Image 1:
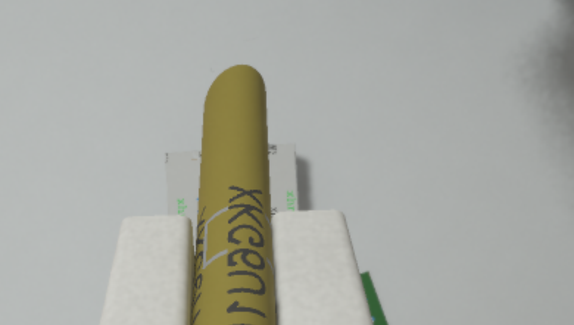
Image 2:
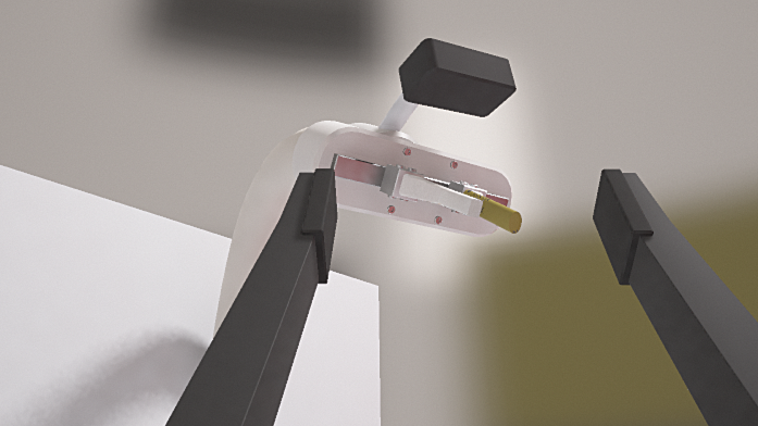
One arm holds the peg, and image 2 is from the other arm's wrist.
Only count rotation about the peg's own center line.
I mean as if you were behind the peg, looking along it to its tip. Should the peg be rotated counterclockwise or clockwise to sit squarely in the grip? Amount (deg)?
17° counterclockwise
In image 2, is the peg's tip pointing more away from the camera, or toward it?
Toward
